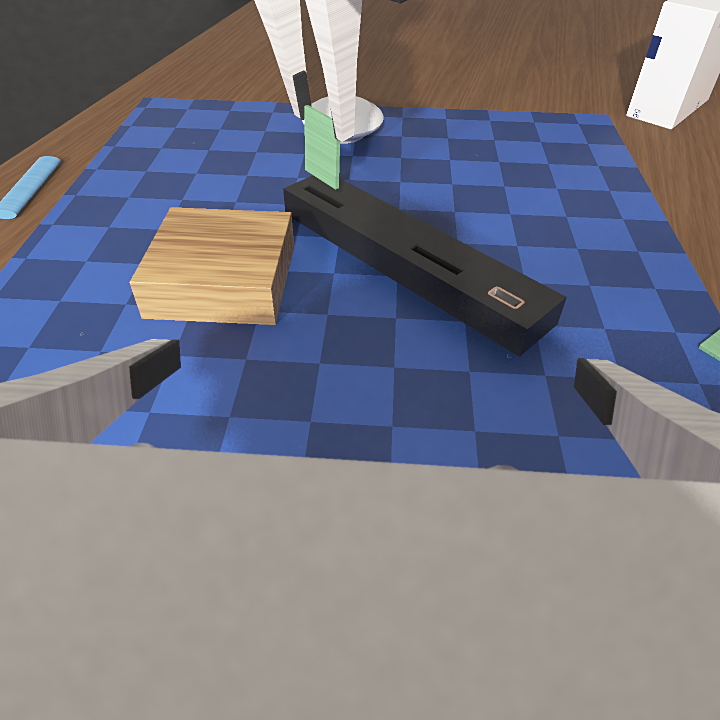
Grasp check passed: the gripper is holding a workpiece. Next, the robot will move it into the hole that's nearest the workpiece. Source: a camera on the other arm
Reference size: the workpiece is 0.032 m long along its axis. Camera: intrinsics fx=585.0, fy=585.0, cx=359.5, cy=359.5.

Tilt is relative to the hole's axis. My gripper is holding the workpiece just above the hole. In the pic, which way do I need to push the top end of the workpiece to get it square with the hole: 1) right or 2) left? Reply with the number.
2
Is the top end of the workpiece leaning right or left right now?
Right
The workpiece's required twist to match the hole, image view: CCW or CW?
CCW
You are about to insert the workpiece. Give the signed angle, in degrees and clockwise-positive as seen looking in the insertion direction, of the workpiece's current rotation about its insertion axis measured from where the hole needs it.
+3.8°
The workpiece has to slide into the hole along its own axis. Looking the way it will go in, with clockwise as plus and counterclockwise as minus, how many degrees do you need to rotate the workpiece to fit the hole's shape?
-3.8°
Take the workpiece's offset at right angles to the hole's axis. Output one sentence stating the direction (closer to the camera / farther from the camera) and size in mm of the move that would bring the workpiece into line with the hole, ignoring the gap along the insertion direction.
Move it 1.5 mm farther from the camera.
